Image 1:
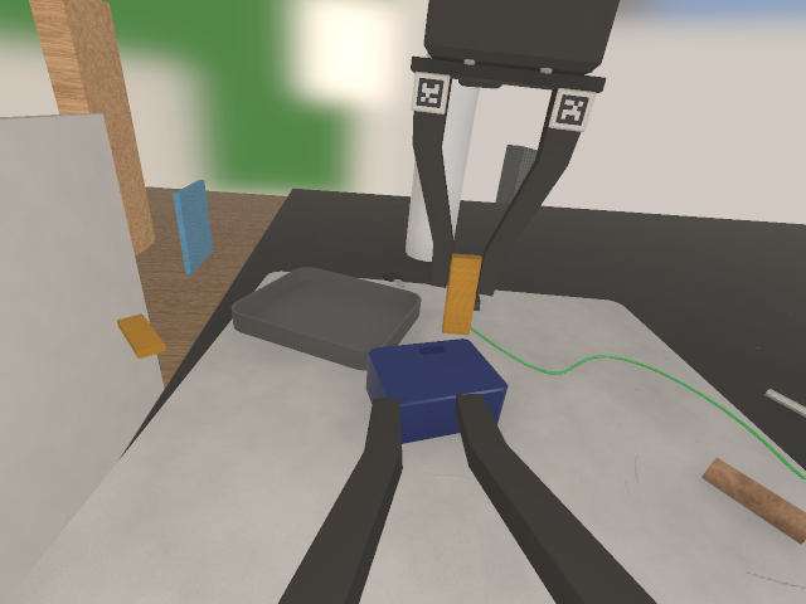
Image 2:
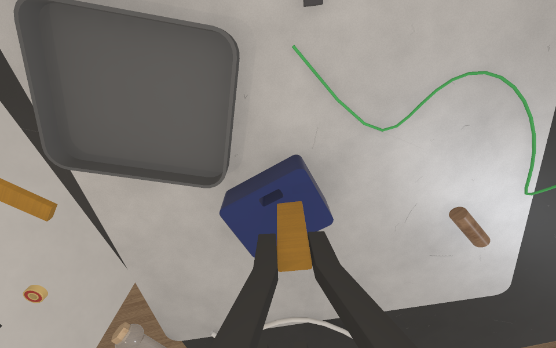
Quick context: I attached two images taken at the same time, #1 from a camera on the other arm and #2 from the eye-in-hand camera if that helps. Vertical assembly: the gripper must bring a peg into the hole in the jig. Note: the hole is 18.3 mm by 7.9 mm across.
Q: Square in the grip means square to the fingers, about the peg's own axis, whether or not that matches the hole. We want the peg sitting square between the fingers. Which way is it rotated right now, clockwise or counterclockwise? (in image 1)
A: Right now it's rotated counterclockwise, by 6°.
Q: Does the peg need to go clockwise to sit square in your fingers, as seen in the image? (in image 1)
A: Yes
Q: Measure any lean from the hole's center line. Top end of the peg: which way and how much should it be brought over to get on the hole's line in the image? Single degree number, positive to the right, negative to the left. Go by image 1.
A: 2°
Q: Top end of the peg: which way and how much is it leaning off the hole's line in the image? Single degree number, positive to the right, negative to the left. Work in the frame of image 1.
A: -2°
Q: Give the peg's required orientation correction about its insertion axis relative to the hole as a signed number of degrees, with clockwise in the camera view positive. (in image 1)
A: -22°
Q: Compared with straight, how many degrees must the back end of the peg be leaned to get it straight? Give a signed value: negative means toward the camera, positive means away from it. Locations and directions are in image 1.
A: +2°
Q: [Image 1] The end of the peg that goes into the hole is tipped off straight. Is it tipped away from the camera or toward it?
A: away
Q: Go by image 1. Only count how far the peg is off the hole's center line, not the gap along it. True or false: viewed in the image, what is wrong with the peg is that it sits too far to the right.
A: True
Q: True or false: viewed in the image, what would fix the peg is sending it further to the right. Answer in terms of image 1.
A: False
